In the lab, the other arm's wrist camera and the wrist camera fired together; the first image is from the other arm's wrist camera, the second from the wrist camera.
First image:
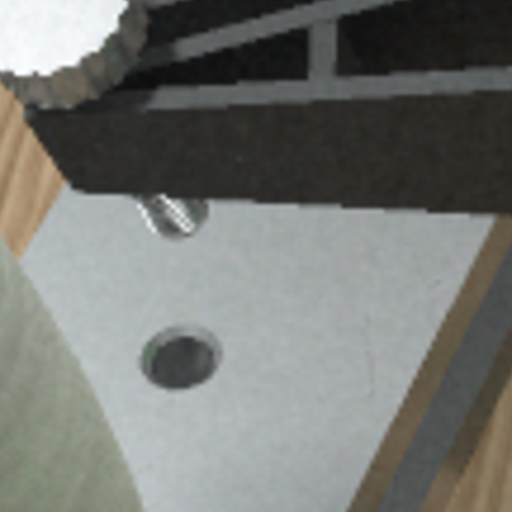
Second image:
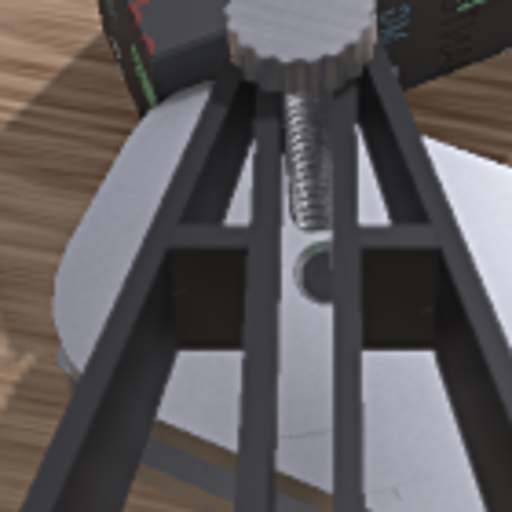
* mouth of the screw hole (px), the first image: (181, 357)
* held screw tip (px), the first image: (181, 216)
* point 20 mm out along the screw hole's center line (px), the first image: (143, 236)
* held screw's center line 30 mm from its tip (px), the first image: (58, 21)
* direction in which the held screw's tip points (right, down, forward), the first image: [0.23, 0.46, 0.86]
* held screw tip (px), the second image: (317, 213)
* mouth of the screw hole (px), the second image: (328, 272)
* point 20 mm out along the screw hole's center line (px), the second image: (328, 193)
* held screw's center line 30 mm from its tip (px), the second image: (301, 19)
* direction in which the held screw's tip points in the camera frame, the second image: [0.05, 0.76, 0.64]
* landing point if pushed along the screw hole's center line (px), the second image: (318, 308)
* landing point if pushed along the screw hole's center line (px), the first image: (224, 364)
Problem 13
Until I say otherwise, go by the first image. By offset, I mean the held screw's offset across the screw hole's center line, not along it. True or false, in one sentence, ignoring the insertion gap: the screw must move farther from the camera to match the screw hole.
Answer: True, it must move farther from the camera.
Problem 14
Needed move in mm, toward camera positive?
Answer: -2.4 mm
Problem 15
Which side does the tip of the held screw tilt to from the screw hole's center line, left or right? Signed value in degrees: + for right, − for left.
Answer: +11
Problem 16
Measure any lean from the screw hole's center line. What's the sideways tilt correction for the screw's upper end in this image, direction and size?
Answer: Right, 11°
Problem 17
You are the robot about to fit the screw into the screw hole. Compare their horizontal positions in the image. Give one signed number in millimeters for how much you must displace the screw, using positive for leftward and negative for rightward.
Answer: +4.1 mm
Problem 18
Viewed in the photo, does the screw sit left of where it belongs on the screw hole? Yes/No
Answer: No
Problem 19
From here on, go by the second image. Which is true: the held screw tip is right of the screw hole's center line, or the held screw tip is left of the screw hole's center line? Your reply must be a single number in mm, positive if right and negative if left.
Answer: -1.2
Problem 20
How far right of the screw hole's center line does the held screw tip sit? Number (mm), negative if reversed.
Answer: -1.2
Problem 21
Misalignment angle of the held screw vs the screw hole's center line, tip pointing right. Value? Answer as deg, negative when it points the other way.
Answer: +3
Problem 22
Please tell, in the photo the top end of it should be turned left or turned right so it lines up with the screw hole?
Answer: right
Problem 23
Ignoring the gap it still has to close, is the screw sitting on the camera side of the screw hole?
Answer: Yes
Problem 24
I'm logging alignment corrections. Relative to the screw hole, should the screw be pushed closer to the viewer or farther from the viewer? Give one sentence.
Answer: It should be pushed farther from the viewer.
